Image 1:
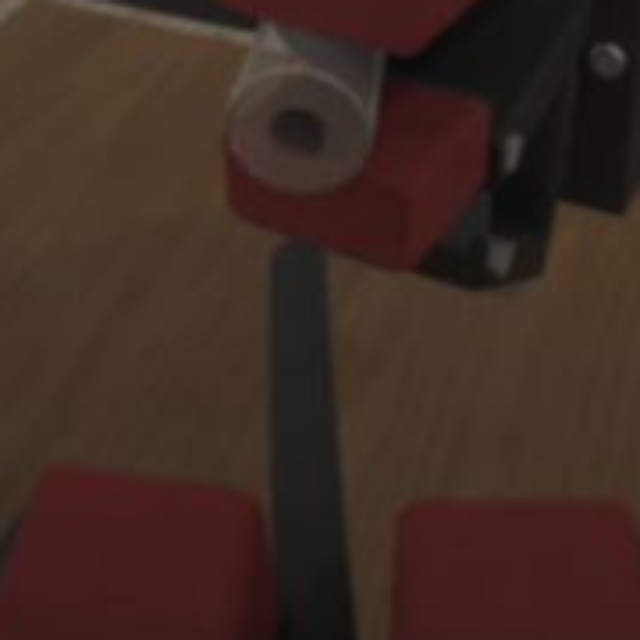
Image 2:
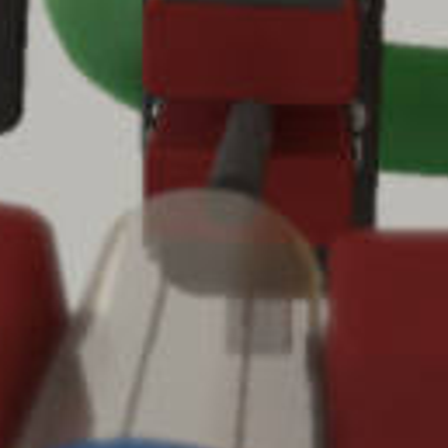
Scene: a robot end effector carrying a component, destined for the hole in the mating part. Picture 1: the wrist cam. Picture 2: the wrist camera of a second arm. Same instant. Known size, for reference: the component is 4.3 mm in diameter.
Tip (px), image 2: (233, 201)
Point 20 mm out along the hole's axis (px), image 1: (263, 271)
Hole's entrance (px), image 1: (297, 133)
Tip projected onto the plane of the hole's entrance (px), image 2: (216, 314)
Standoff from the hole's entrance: 18.0 mm
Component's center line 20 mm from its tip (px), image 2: (245, 144)
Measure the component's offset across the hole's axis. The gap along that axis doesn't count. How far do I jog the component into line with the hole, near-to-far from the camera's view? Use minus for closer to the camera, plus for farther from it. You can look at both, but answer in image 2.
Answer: -2.3 mm
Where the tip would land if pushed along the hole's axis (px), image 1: (323, 139)
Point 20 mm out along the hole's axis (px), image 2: (229, 164)
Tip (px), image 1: (298, 261)
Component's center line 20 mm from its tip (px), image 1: (304, 456)
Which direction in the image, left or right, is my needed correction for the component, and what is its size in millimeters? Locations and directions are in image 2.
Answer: Left, 0.7 mm
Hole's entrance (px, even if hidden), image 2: (208, 282)
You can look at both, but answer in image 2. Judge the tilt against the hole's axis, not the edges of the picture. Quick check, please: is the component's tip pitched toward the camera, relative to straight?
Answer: Yes
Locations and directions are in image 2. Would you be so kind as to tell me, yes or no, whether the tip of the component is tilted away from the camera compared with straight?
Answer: No
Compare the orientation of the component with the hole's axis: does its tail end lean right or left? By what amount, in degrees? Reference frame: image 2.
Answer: 1.2 degrees right
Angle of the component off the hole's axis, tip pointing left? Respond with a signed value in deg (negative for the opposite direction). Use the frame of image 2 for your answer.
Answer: 1.2
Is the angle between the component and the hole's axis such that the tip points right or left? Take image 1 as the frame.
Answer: Left
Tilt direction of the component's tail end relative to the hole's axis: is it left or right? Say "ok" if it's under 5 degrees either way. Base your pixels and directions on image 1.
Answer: Right
